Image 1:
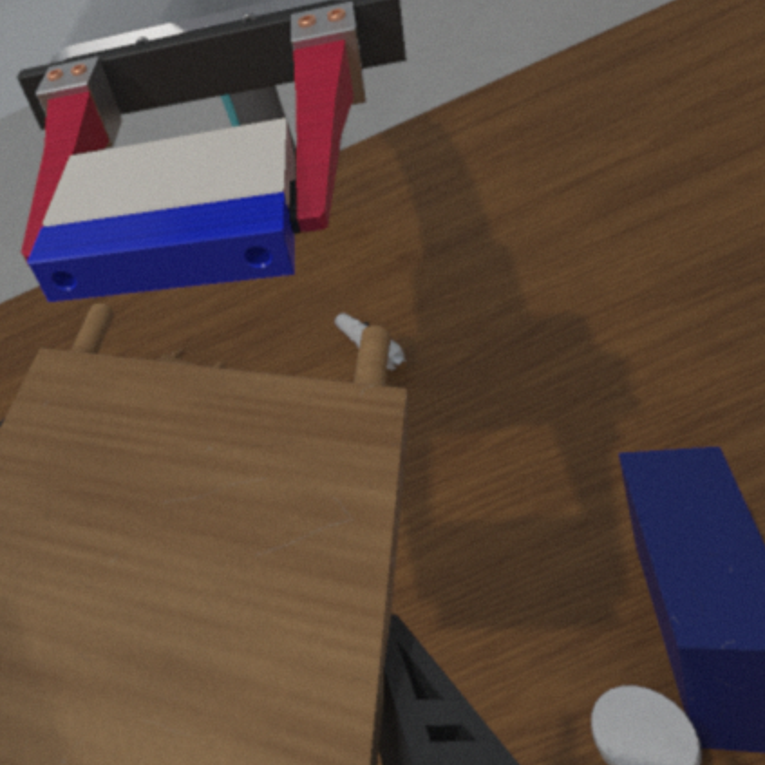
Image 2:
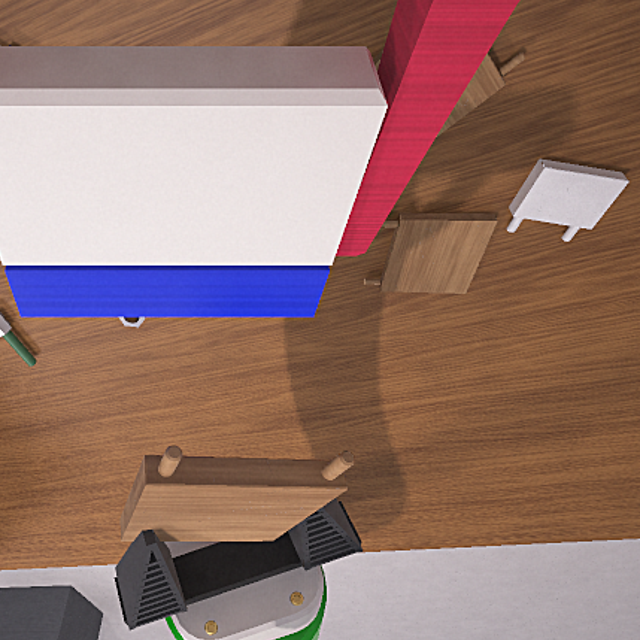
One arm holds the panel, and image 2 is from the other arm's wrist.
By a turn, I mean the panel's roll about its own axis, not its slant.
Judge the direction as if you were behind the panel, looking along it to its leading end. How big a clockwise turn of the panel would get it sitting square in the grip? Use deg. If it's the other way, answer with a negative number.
15
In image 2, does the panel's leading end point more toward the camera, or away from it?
Toward
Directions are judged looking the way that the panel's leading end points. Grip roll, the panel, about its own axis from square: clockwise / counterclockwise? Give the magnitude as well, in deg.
Counterclockwise, 15°
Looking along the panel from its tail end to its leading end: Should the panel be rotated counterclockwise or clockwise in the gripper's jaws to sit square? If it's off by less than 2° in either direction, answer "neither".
Clockwise
